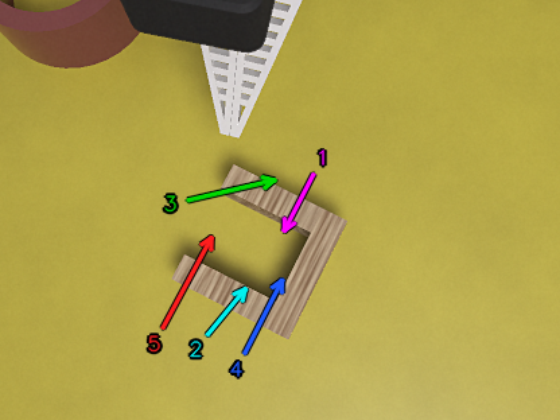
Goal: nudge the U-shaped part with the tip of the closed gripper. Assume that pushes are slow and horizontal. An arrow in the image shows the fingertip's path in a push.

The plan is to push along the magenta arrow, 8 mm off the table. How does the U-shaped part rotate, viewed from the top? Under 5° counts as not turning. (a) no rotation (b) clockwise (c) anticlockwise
a
